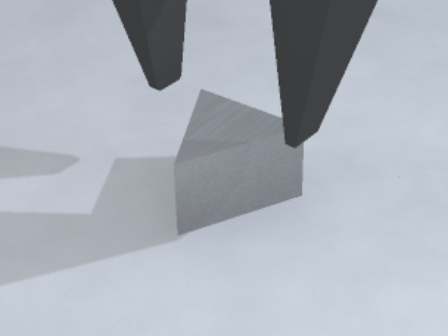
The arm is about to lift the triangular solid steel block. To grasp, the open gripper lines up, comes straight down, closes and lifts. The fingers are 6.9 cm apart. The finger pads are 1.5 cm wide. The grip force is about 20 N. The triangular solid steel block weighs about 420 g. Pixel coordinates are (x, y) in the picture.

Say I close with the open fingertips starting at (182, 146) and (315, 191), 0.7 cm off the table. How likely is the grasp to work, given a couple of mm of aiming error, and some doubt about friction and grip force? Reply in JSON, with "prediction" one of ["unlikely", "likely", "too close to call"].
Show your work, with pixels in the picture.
Way in: clear.
The fingers overlap it by 2.9 cm from their tips.
Width at the pads: 5.3 cm
Once gripped, the pads press on it head-on.
Weight: about 420 g
Center of mass: (227, 160), 1.5 cm horizontally from the middle of where it's gripped
The pads can hold that.
Answer: {"prediction": "likely"}
